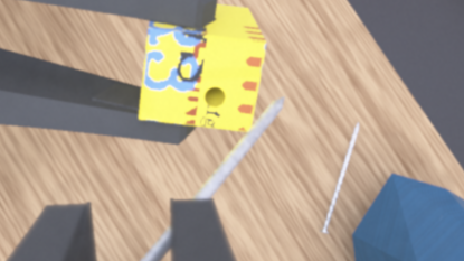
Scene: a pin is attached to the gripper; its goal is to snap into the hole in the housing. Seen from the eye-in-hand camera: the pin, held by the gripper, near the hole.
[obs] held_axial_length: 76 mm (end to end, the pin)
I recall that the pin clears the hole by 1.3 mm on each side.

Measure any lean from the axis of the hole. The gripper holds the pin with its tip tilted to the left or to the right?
The tip is tilted to the right.
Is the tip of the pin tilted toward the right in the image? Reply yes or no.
yes
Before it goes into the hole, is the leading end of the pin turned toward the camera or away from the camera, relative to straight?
toward
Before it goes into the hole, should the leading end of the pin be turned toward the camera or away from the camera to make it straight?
away
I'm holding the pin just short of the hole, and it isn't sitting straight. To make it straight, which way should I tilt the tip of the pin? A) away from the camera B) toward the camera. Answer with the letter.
A
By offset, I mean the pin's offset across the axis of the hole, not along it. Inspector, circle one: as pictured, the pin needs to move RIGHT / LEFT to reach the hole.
Left
